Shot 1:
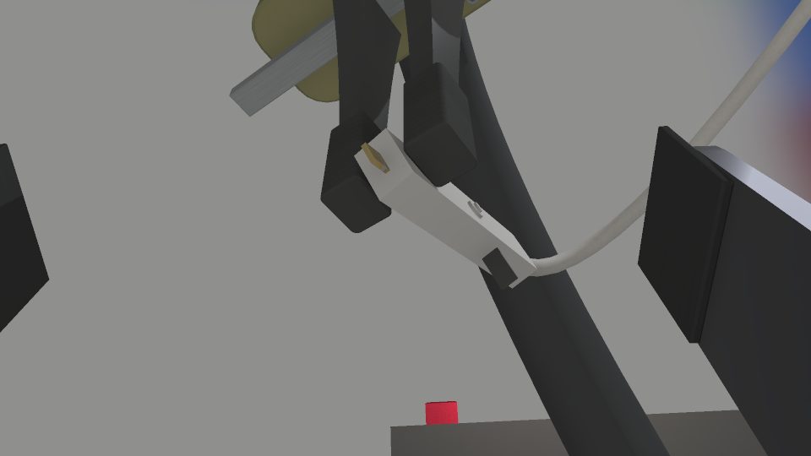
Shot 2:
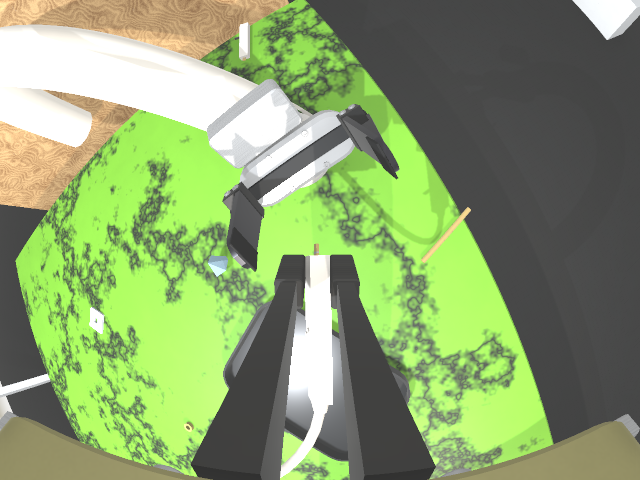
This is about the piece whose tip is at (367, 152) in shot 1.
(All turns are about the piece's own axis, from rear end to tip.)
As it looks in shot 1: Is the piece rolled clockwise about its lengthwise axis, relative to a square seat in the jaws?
No

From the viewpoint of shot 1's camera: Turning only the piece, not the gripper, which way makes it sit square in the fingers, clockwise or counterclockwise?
Clockwise

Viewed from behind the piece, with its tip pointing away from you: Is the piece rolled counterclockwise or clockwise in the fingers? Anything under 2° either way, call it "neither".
Clockwise
